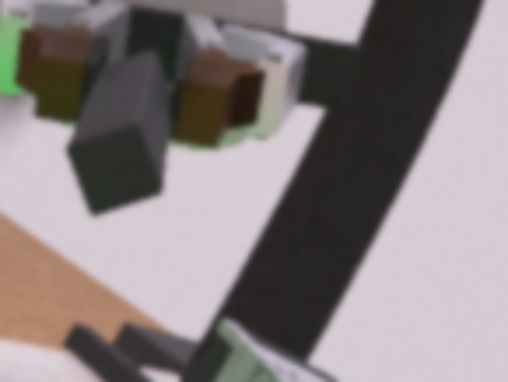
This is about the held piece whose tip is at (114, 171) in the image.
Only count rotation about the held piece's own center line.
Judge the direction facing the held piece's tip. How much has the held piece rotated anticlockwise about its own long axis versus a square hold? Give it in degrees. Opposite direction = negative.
28
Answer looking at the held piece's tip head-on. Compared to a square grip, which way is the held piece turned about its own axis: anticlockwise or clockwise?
Anticlockwise
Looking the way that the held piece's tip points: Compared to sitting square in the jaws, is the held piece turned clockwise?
Yes
